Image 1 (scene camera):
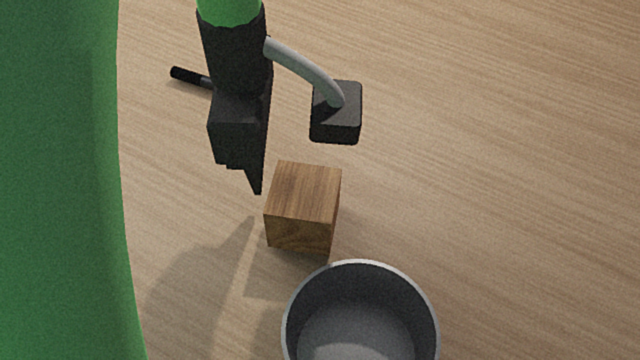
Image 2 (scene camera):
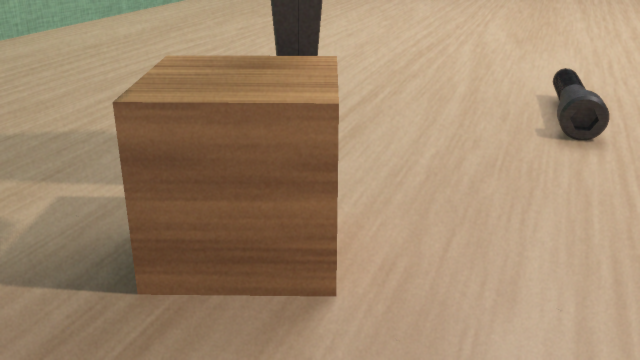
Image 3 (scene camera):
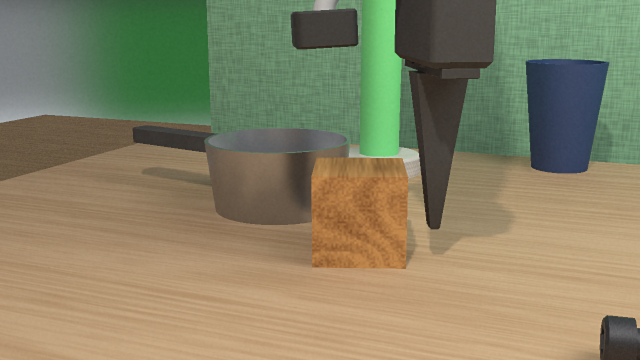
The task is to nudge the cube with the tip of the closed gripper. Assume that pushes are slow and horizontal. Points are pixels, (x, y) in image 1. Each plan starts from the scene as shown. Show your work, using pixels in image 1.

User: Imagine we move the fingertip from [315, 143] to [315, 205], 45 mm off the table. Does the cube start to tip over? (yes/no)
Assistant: Center of mass: [304, 208]
The push is 45 mm up, and the edge of the base is 32 mm past the center of mass.
Tipping takes table friction over about 0.7, and most tables have less.
Answer: no

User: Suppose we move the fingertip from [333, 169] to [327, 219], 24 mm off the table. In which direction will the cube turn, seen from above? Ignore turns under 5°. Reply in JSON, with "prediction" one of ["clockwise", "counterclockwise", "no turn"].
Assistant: Center of mass: [304, 208]
Looking along the push, its line passes 24 mm left of the center of mass.
Pushing on the left turns it clockwise.
Answer: {"prediction": "clockwise"}

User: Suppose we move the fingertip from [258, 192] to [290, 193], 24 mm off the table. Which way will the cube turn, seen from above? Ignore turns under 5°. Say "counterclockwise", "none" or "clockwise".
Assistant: Center of mass: [304, 208]
Looking along the push, its line passes 23 mm left of the center of mass.
Pushing on the left turns it clockwise.
Answer: clockwise

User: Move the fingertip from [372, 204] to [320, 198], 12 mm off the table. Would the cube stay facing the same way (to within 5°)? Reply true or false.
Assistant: Center of mass: [304, 208]
Looking along the push, its line passes 26 mm right of the center of mass.
Pushing on the right turns it counterclockwise.
Answer: false

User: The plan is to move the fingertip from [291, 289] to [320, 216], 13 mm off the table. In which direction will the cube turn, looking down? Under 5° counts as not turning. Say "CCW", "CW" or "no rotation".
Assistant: Center of mass: [304, 208]
Looking along the push, its line passes 15 mm right of the center of mass.
Pushing on the right turns it counterclockwise.
Answer: CCW

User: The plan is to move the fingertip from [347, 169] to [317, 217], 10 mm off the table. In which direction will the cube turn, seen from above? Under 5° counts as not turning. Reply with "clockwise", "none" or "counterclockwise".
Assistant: Center of mass: [304, 208]
Looking along the push, its line passes 11 mm left of the center of mass.
Pushing on the left turns it clockwise.
Answer: clockwise

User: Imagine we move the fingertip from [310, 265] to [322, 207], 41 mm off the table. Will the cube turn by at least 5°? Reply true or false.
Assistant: Center of mass: [304, 208]
Looking along the push, its line passes 19 mm right of the center of mass.
Pushing on the right turns it counterclockwise.
Answer: true

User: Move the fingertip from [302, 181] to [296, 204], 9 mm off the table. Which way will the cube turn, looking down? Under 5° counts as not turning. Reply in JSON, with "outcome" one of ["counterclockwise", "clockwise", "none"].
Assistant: Center of mass: [304, 208]
Looking along the push, its line passes 12 mm right of the center of mass.
Pushing on the right turns it counterclockwise.
Answer: {"outcome": "counterclockwise"}
